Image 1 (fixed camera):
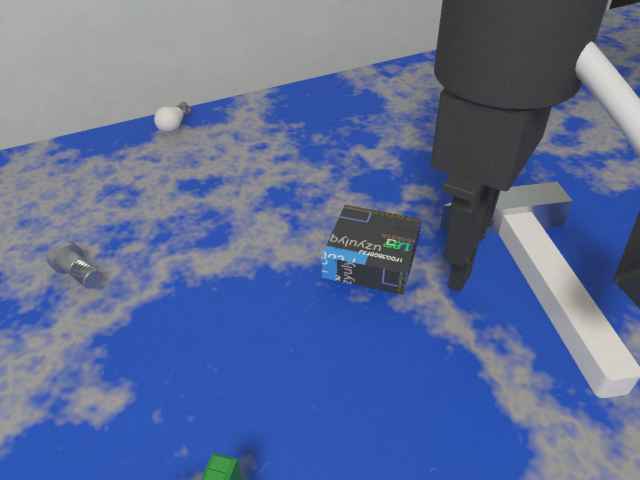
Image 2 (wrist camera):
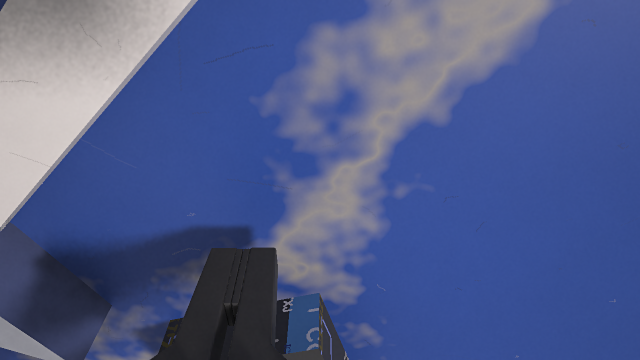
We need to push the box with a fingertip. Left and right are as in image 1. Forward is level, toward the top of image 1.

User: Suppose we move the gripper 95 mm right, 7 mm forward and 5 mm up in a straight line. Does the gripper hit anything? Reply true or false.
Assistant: true
